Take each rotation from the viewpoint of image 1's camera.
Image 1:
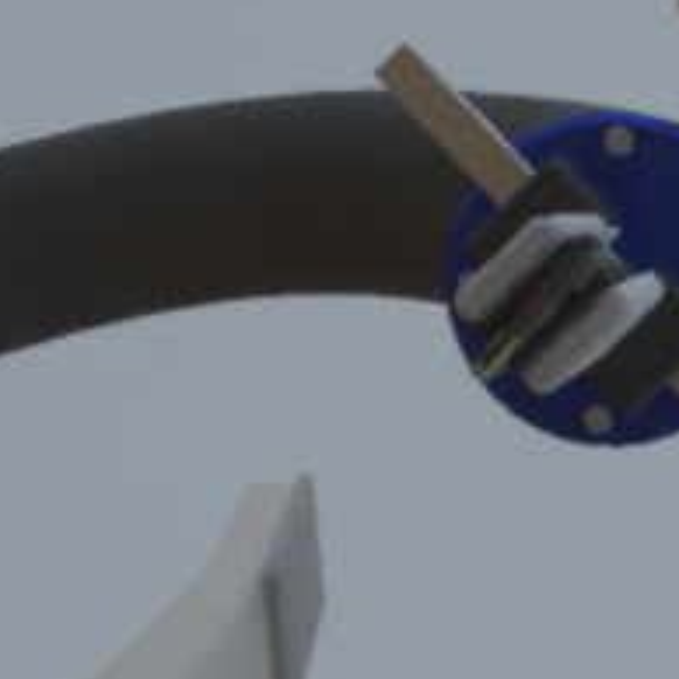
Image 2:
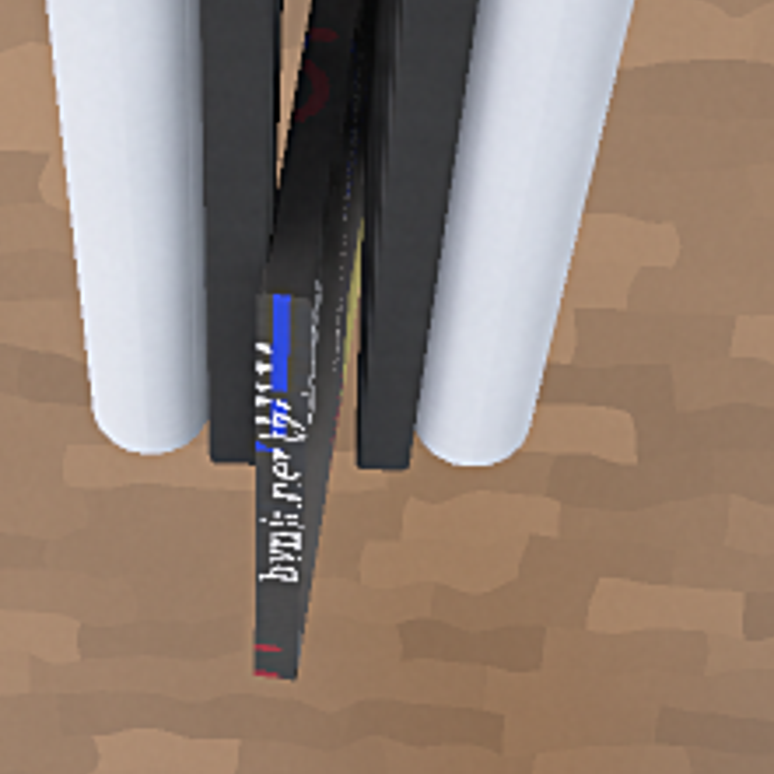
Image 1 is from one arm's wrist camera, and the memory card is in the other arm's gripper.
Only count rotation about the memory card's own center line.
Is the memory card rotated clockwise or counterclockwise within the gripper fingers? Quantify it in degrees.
counterclockwise, 6°
